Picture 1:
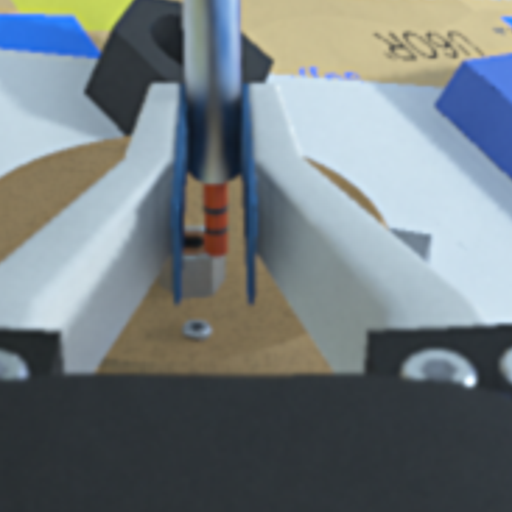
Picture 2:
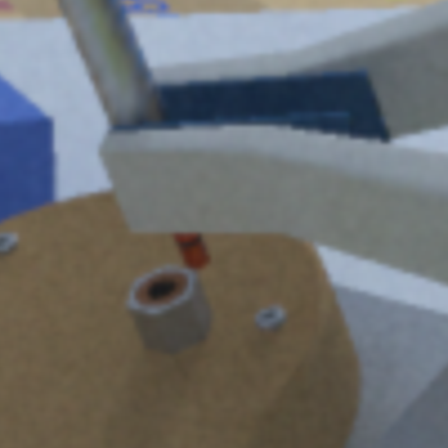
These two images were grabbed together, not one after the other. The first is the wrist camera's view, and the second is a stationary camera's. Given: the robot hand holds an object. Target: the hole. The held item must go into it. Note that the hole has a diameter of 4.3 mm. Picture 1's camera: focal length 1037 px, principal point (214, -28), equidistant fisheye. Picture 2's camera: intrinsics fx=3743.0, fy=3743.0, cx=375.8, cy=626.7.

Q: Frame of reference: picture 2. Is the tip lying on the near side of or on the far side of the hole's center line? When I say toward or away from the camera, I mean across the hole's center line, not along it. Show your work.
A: Picture 2: tip at (199, 264), hole at (161, 289)
Picture 1: tip at (216, 253), hole at (191, 242)
Let g be the gap along the axis, d the offset away from picture 2's camera, and s the offset to the right in picture 2
s ≈ 5.9 mm
In picture 2 it looks 1.2 mm out along the axis: 0.82 g + 0.57 d = 1.2
In picture 1 it looks 3.7 mm across the axis (right is positive): 0.86 d + 0.51 s = 3.7
Solving: g = 0.9 mm, d = 0.8 mm
So: far side

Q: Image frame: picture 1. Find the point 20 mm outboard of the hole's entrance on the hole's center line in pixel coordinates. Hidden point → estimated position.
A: (189, 125)

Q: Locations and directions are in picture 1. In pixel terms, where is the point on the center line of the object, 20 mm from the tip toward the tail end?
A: (214, 133)

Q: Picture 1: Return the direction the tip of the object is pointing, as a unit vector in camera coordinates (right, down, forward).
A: [0.02, 0.95, 0.30]

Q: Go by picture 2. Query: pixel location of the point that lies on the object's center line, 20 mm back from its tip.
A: (150, 147)

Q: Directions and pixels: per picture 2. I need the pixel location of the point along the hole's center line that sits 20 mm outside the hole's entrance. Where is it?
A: (112, 171)

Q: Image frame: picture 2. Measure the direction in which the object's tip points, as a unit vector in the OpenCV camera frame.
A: [0.28, 0.69, 0.66]

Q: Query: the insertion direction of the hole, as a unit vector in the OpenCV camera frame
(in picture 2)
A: [0.28, 0.70, 0.65]

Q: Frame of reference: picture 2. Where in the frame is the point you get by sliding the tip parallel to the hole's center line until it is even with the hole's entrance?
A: (201, 269)

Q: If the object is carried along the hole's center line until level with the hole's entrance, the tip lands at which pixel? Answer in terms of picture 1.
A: (216, 258)

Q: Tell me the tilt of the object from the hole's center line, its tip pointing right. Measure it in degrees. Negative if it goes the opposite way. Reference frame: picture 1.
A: 1
